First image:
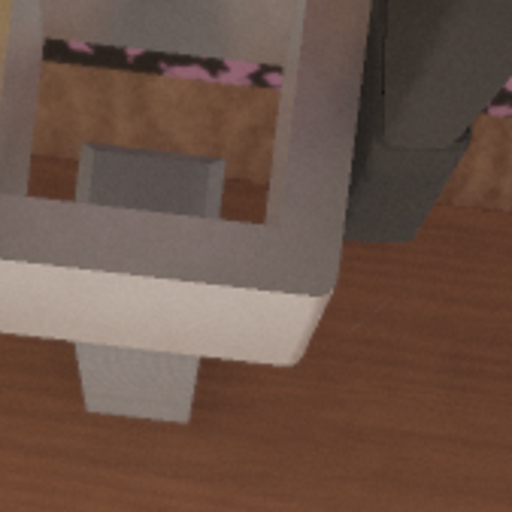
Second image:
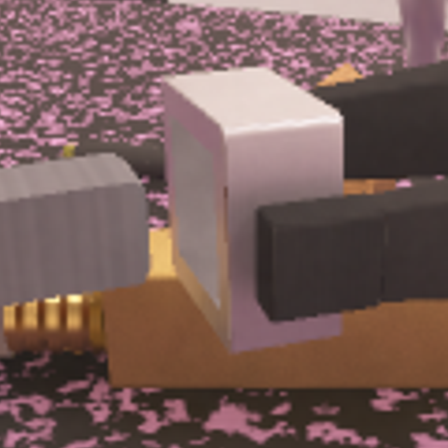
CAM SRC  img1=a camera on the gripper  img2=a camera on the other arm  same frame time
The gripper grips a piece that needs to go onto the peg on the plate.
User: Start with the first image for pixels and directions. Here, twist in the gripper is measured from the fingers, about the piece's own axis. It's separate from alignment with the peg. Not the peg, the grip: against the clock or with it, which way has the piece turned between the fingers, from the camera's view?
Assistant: with

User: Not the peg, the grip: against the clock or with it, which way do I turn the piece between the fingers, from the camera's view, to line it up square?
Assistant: against
